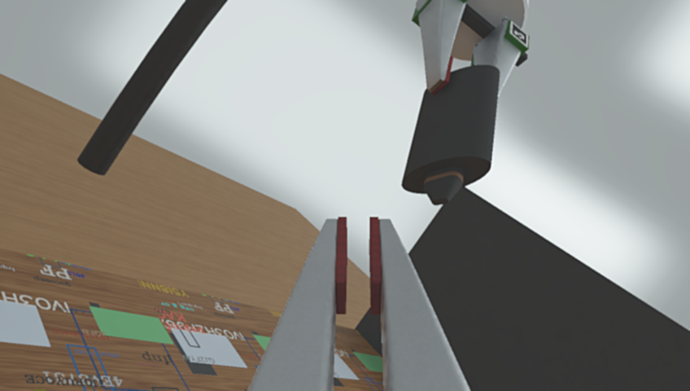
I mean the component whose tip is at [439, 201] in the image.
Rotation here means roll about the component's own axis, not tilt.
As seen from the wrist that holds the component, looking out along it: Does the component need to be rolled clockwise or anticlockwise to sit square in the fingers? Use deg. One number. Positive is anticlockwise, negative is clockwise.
-22
